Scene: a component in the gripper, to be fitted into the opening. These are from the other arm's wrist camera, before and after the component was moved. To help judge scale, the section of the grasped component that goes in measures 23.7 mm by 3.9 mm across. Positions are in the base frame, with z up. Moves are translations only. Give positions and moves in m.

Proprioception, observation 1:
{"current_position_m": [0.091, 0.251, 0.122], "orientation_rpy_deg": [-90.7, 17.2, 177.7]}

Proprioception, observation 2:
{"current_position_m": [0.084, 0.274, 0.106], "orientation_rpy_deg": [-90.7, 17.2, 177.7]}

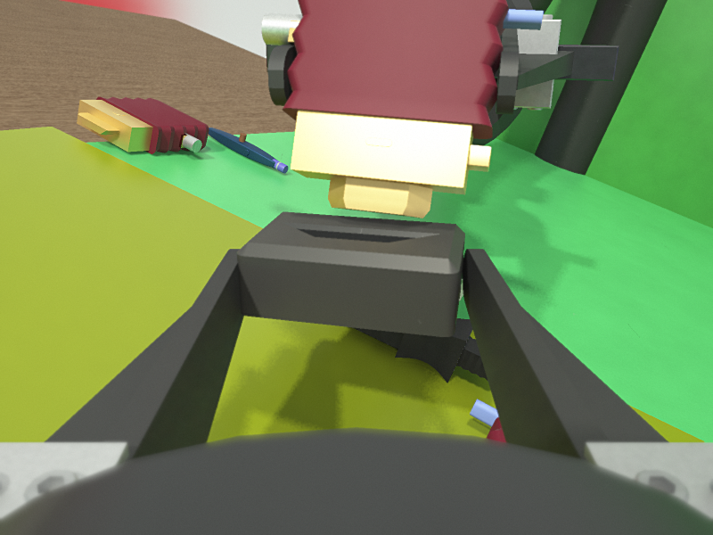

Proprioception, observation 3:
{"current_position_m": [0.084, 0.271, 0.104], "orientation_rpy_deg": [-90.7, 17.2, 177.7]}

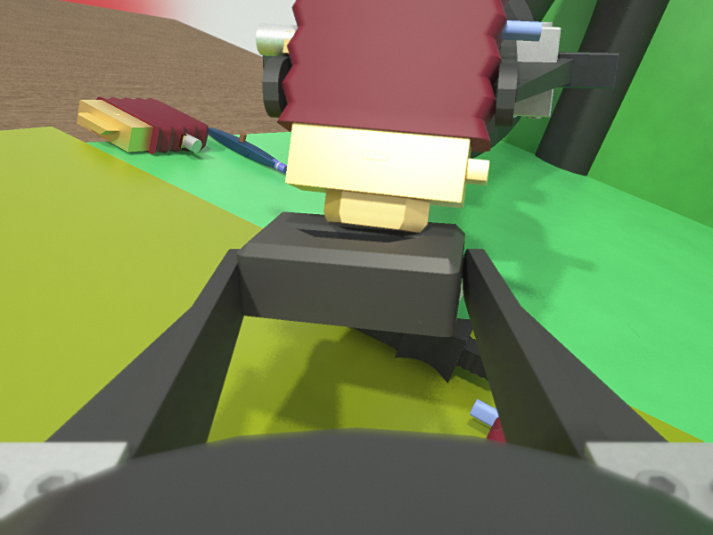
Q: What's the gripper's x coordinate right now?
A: 0.084
